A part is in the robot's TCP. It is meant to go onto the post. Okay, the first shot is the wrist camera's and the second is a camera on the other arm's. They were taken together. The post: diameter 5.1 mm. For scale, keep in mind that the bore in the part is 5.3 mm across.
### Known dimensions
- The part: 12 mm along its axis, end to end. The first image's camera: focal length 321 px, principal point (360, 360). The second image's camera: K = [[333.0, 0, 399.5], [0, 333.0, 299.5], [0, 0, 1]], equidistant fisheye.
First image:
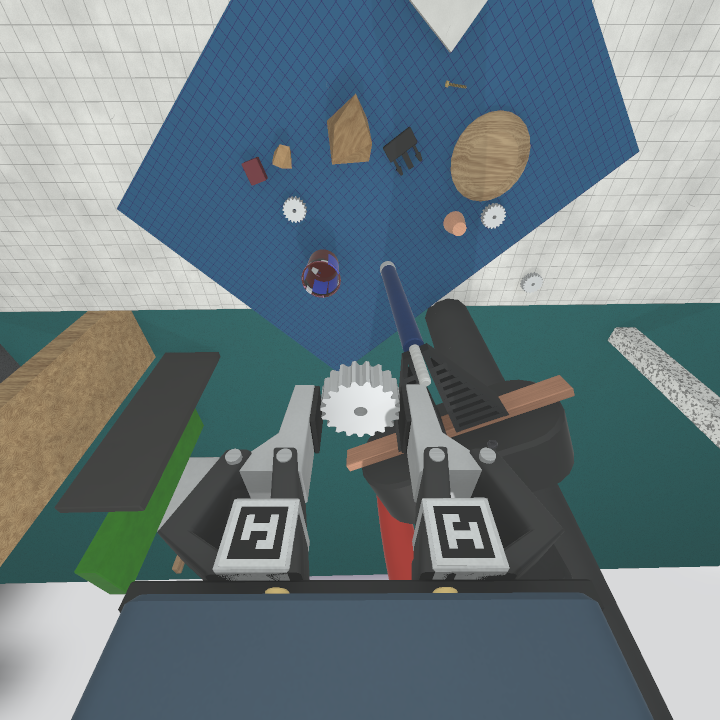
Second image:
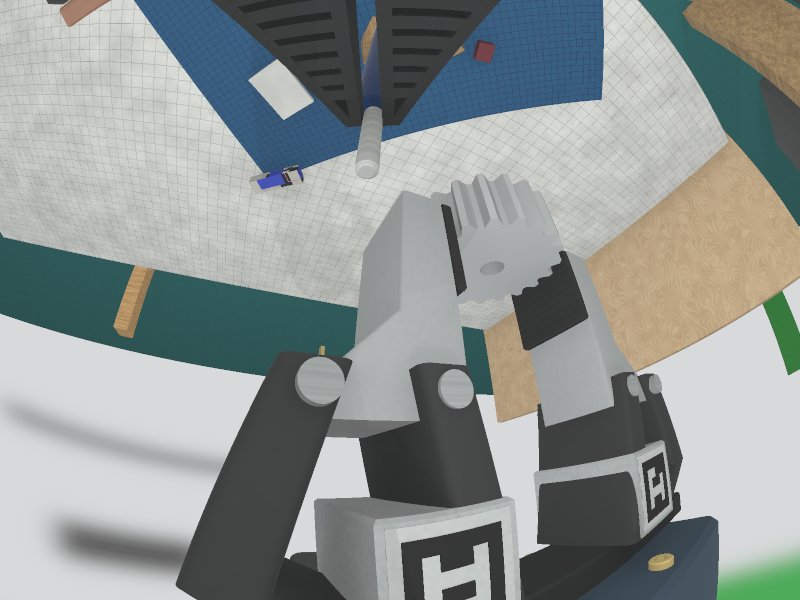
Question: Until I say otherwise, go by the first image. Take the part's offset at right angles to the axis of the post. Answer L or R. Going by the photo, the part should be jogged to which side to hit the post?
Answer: R
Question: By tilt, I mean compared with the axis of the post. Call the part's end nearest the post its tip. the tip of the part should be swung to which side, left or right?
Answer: left
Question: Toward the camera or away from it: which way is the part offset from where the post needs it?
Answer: Toward
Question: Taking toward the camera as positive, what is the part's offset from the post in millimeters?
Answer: 6.7 mm
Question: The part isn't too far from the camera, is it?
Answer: No, it isn't.
